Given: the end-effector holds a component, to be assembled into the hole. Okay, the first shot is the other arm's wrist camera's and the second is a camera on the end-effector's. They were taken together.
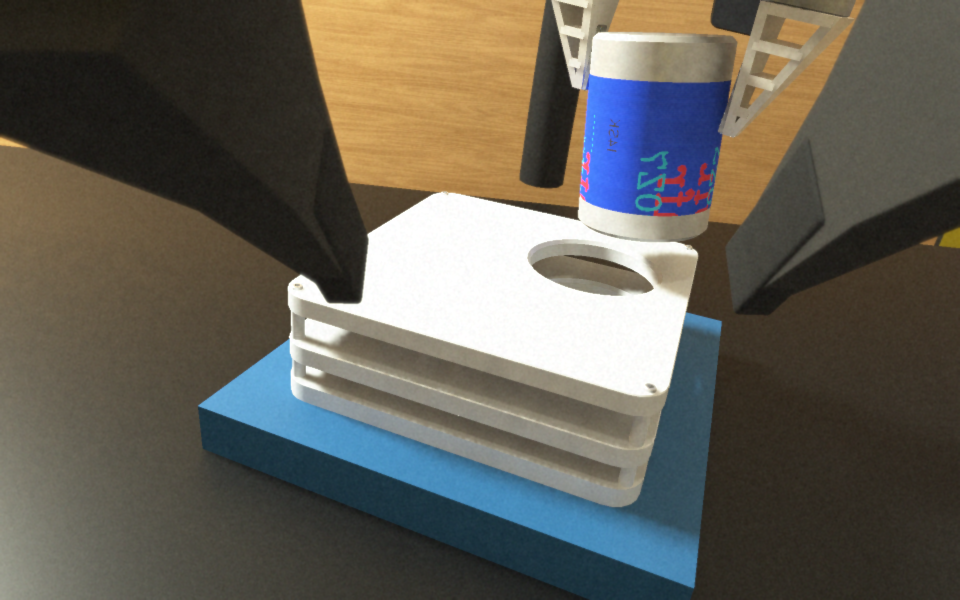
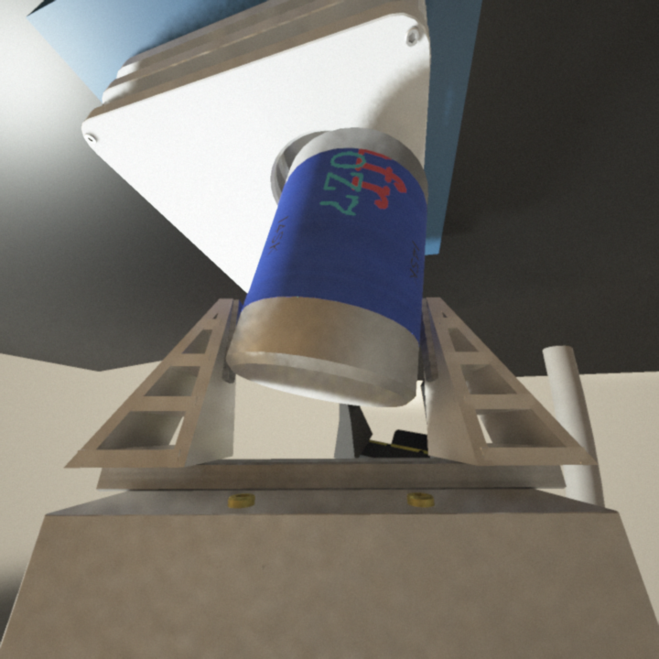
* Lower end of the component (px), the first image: (641, 223)
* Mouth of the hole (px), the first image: (594, 264)
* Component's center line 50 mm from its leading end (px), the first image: (655, 104)
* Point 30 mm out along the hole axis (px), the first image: (607, 199)
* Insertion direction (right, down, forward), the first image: [-0.10, 0.89, 0.44]
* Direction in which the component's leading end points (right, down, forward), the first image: [-0.02, 0.92, 0.39]
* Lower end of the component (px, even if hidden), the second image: (356, 198)
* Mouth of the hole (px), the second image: (331, 195)
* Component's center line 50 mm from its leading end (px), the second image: (334, 309)
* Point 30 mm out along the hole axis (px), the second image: (326, 245)
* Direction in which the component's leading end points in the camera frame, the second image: [0.18, -0.91, 0.36]
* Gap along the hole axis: 18.8 mm
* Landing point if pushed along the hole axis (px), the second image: (358, 165)
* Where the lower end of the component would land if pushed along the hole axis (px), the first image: (632, 263)

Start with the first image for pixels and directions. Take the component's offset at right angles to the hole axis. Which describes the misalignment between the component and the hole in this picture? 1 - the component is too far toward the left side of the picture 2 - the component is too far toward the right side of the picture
2

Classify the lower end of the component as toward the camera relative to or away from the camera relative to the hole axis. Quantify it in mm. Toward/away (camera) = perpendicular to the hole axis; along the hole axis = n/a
Away, 10.3 mm

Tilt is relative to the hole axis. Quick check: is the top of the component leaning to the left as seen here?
Yes.

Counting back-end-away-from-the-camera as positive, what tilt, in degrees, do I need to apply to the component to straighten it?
-2 degrees

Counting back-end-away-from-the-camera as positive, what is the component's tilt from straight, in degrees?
2 degrees
